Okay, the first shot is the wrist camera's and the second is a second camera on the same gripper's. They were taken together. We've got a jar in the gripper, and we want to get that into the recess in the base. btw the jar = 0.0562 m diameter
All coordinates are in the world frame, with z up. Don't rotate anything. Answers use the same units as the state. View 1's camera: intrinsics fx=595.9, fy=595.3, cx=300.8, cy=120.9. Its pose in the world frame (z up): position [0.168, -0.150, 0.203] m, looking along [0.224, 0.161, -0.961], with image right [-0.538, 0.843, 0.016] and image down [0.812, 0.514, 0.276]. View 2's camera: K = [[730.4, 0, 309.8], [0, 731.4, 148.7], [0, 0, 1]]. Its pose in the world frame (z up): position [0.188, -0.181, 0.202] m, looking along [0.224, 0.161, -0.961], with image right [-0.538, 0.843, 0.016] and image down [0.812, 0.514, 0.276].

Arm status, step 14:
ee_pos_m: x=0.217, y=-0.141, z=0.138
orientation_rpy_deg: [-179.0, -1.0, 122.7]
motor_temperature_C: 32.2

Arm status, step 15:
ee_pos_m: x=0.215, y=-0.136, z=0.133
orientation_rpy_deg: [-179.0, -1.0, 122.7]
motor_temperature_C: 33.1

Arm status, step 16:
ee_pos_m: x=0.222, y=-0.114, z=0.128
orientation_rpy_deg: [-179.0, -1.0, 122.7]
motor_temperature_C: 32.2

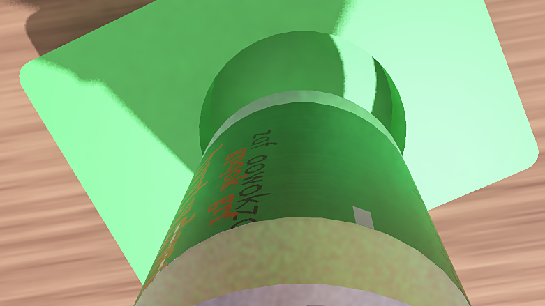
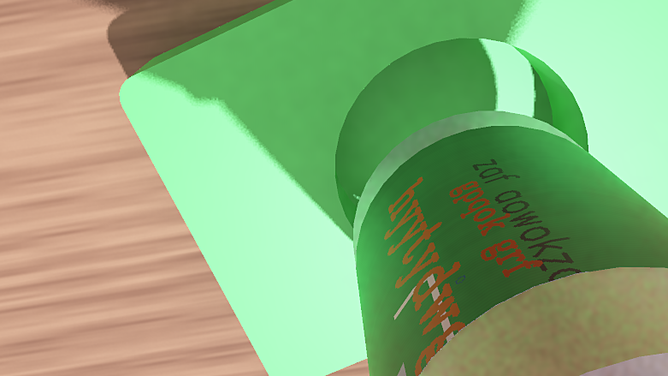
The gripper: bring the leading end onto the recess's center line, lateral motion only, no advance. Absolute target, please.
x=0.215, y=-0.118, z=0.128
